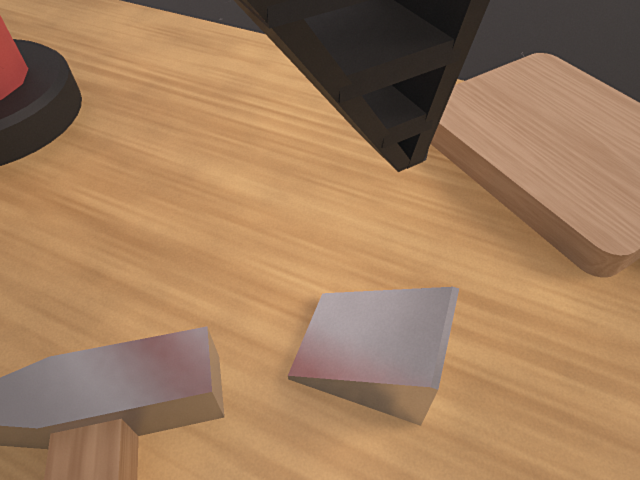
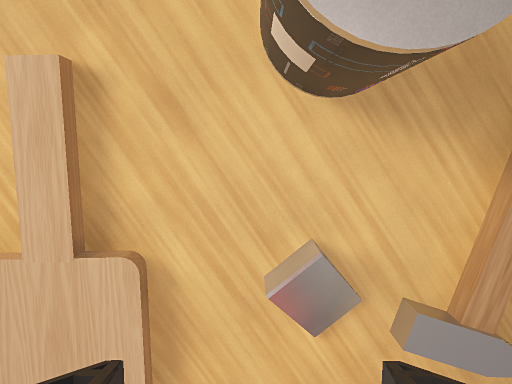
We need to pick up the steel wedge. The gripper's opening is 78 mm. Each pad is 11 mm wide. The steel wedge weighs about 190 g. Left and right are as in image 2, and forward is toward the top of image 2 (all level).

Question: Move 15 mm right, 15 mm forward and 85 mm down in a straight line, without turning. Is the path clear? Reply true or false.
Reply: true
